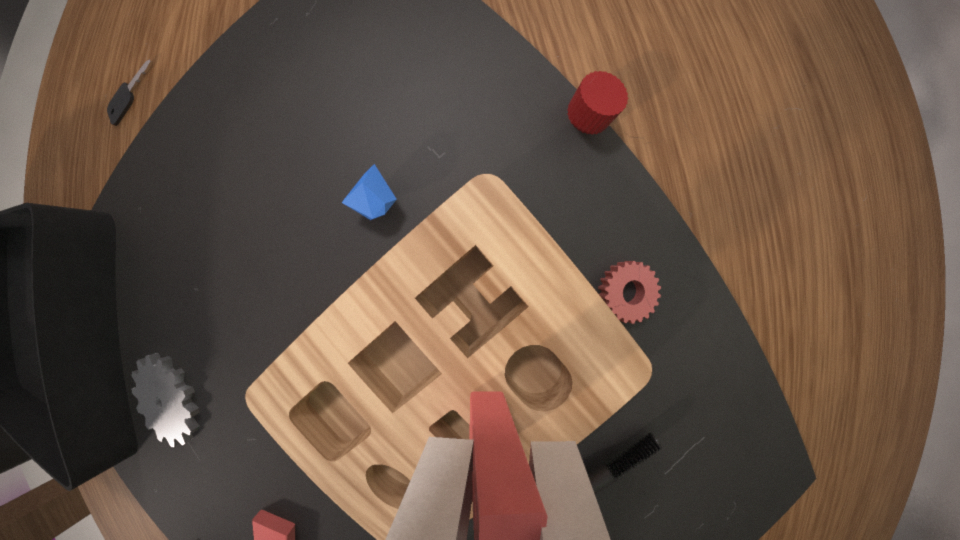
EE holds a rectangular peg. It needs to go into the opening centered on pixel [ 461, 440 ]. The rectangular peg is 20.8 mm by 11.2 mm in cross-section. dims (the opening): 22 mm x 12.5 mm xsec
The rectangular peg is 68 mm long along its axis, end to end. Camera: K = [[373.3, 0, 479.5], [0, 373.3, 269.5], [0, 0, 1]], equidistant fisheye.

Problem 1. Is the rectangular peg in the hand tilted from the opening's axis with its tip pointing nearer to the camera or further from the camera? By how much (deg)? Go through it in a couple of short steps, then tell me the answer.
If it were straight, the rectangular peg would be seen about 24° from end-on
It's seen about 23° from end-on
Its tail end leans 24 - 23 = 1° nearer to the camera, so its tip points further from the camera
=> 1° further

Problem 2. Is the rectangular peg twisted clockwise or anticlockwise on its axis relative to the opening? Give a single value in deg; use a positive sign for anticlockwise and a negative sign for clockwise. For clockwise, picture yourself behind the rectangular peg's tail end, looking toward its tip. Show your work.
Across its tip, its midline runs from [469, 419] to [502, 419]
Matched to the opening, that would run from [473, 429] to [498, 409]
So it's rolled about 42° clockwise
=> -42

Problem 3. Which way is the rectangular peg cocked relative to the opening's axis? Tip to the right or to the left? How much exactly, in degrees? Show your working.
Tip at [486, 419]
50 mm back along its center line: [500, 502]
If it were straight, that would be at [489, 509]
The difference has a component of 10.6 px to the right
At about 4.62 px/mm, that's 10.6 / 4.62 = 2.3 mm
Its tail end leans asin(2.3 / 50) = 3° that way, so its tip points to the left
=> 3° left

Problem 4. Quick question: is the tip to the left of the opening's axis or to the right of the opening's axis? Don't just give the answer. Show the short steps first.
Tip at [486, 419], opening at [461, 440]
Gap along the axis ≈ 0.8 mm
Pushed straight in, it lands at [486, 419]
Its miss has a component of 24.3 px to the right
Scale that way ≈ 2.91 px/mm
Offset = 24.3 / 2.91 = 8.4 mm
=> Right

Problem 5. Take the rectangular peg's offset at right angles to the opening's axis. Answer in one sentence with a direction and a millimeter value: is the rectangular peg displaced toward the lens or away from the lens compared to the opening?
It is displaced 8.7 mm toward the lens.

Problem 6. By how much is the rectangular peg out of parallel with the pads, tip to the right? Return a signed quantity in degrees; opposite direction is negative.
-6
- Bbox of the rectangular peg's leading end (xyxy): [469, 391, 503, 446]
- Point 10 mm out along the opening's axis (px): [459, 453]
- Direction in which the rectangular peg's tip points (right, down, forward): [-0.05, 0.01, 1.00]
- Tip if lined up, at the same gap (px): [461, 441]
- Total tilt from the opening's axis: 3°
